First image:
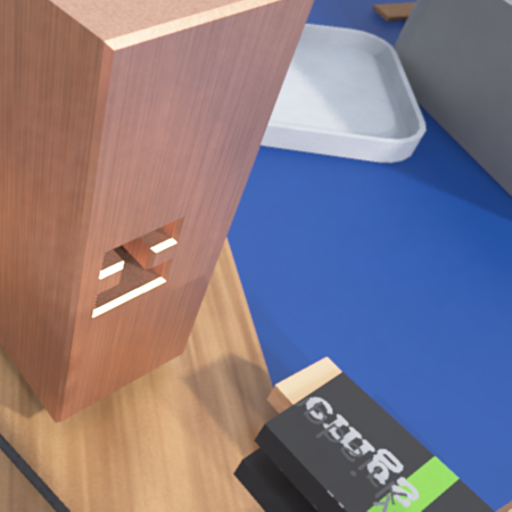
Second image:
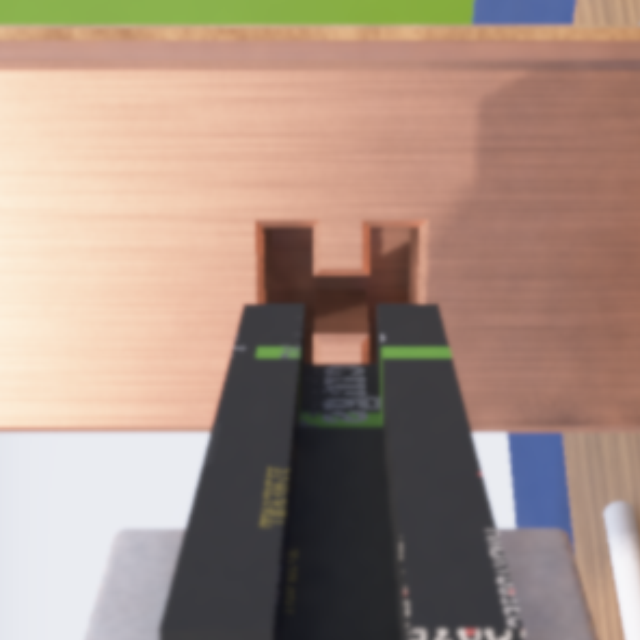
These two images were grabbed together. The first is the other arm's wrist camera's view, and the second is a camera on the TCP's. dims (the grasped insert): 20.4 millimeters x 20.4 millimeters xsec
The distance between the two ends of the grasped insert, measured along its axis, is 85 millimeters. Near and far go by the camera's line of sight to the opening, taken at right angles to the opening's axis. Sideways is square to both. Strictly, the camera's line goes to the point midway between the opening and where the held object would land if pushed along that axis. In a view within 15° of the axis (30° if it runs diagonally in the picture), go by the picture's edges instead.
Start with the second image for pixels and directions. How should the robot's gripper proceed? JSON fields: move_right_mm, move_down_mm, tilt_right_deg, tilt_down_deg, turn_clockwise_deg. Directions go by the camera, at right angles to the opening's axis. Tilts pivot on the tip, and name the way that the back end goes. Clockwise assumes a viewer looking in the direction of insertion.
{"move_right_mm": 0.0, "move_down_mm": 0.0, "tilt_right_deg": 0, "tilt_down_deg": 0, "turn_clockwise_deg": 0}
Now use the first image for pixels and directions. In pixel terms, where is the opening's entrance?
(137, 268)
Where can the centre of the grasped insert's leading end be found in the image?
(286, 424)
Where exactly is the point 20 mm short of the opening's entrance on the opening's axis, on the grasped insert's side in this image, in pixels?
(195, 329)
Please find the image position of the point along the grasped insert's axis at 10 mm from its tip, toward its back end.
(328, 468)
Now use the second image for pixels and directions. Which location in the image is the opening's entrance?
(341, 306)
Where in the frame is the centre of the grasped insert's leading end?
(341, 398)
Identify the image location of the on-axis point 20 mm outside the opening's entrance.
(341, 342)
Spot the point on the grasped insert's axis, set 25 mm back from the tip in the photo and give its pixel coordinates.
(341, 471)
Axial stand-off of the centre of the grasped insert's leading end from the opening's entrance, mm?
45.5 mm
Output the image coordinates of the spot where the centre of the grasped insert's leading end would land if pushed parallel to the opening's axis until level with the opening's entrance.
(341, 306)
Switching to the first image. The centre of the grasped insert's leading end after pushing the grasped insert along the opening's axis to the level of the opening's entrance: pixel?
(137, 268)
